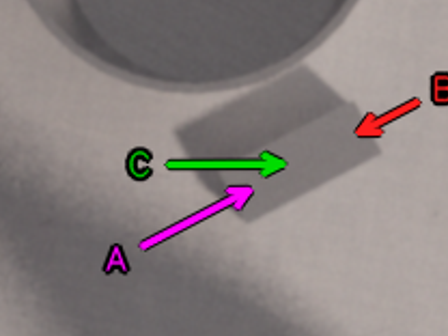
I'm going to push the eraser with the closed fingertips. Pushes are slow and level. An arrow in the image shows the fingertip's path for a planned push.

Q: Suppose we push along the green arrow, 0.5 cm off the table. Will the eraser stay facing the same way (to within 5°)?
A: No.
